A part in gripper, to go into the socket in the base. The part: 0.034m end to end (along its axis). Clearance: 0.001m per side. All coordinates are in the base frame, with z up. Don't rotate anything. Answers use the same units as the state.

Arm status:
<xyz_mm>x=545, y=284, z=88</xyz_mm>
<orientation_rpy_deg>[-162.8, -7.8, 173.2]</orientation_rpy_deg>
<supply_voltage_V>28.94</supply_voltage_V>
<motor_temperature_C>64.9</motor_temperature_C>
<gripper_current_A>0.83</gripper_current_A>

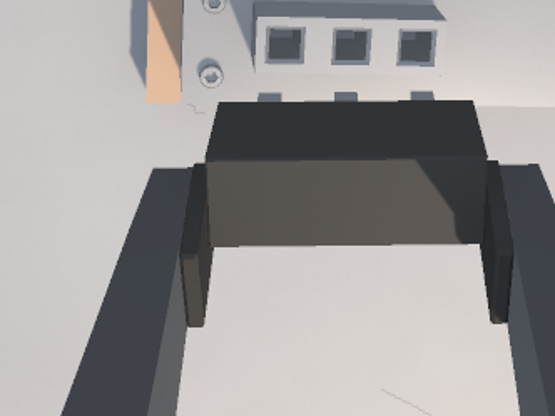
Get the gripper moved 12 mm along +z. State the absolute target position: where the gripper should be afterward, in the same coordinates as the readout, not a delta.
x=545, y=284, z=100
